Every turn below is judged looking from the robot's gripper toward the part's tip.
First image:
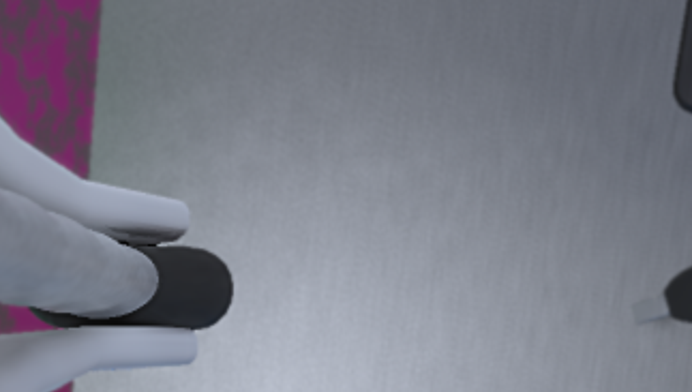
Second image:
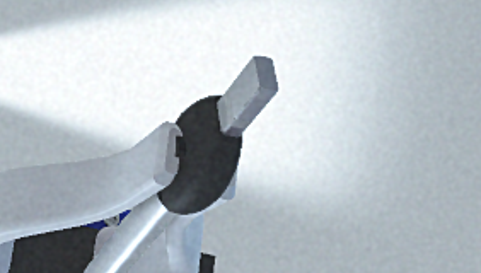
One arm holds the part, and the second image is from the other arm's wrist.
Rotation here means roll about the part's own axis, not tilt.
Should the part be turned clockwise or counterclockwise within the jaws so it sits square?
Counterclockwise
